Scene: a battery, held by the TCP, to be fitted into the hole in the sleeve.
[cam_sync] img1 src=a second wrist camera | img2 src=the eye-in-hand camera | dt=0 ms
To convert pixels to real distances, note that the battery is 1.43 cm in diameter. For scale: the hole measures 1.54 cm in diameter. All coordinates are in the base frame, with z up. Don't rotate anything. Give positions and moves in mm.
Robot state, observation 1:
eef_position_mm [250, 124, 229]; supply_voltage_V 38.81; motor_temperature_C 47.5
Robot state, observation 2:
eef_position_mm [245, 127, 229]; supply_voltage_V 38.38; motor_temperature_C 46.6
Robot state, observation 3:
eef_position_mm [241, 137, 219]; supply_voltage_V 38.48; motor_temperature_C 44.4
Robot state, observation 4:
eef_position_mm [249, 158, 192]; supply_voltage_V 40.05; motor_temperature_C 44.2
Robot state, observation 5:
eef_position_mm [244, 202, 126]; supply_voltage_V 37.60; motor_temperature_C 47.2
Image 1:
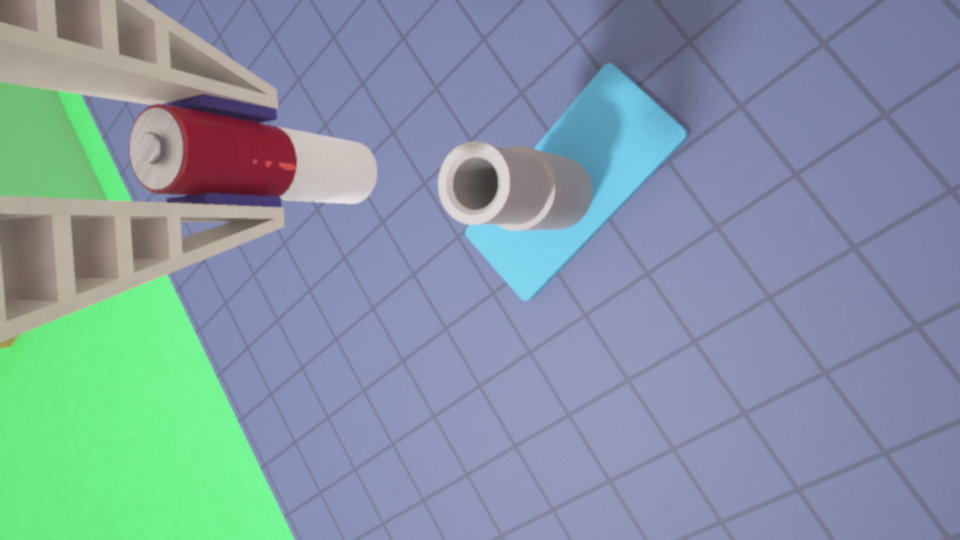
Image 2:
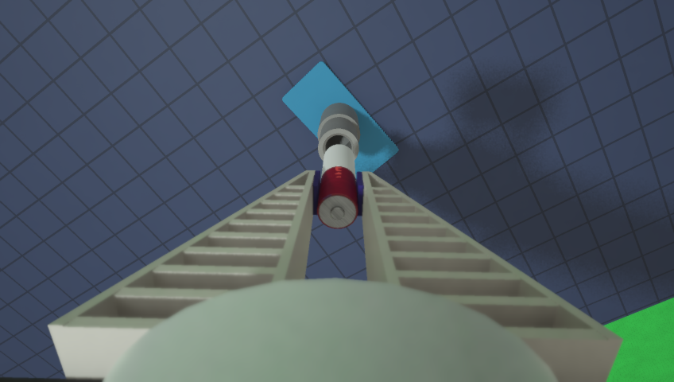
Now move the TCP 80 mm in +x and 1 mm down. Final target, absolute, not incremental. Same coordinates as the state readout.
[324, 202, 125]
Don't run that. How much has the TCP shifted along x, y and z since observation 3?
[3, 65, -93]
